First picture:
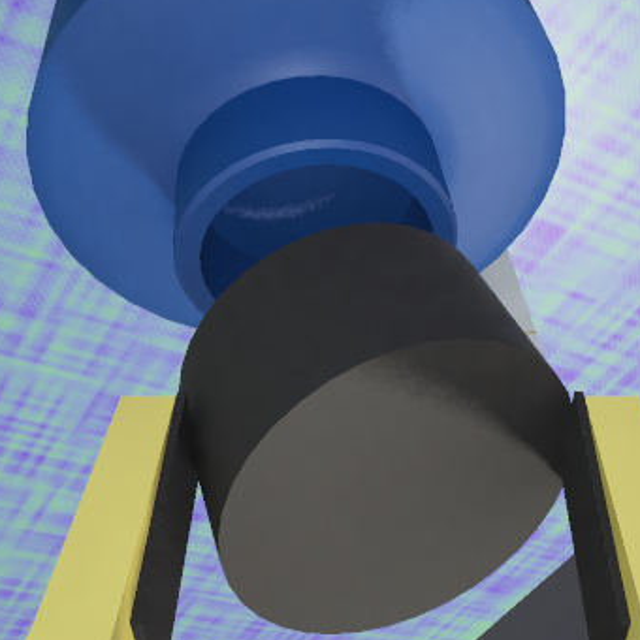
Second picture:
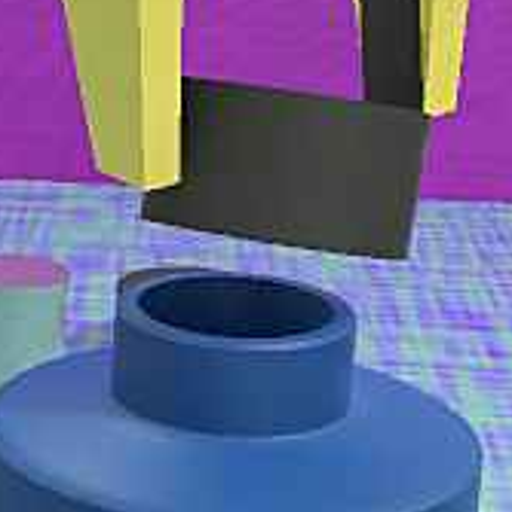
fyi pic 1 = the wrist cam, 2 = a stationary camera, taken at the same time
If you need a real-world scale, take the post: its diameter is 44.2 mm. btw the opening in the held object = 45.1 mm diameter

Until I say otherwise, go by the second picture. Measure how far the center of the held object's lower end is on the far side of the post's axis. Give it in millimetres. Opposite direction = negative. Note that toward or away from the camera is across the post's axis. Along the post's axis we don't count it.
-5.0

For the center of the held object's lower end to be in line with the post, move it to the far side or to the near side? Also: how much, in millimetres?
5.0 mm to the far side

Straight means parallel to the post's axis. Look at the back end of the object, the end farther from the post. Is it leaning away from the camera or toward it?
Away

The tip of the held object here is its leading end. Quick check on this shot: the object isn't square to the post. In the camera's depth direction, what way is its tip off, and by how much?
Toward the camera, 14°

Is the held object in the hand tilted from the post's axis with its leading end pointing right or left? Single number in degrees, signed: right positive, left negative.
-6

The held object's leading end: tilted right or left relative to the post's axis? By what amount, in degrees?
6 degrees left
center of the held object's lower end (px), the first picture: [341, 361]
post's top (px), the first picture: [318, 256]
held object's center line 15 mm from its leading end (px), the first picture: [377, 433]
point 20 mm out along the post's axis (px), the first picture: [331, 357]
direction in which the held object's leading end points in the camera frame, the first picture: [-0.35, -0.43, 0.83]
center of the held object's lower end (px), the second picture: [271, 238]
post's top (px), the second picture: [235, 306]
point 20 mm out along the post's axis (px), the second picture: [242, 202]
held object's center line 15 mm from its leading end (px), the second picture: [285, 156]
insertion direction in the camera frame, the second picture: [-0.01, 0.95, 0.30]
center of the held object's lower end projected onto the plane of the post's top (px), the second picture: [265, 316]
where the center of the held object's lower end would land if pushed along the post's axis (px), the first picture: [331, 287]
